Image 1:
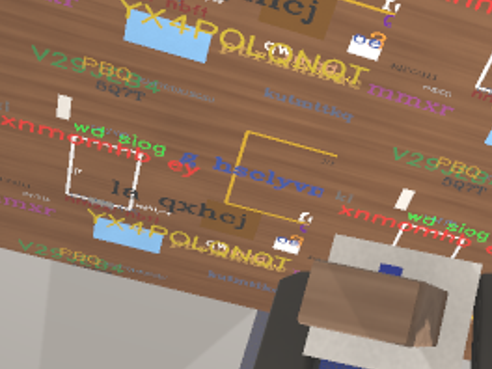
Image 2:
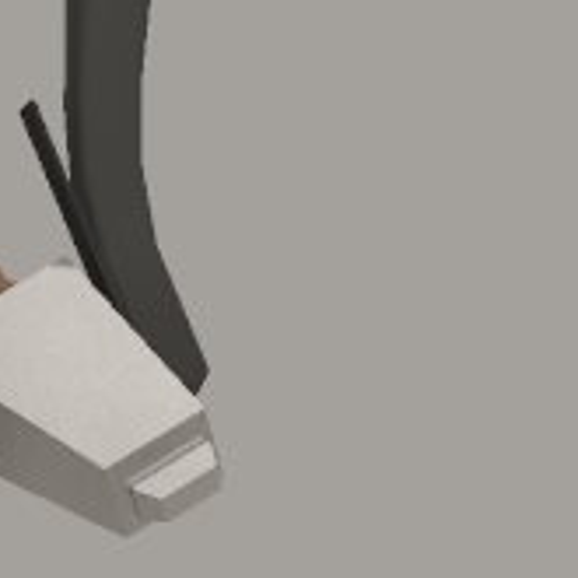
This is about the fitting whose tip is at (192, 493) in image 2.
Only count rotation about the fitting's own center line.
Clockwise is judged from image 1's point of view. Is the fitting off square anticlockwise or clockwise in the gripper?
Clockwise
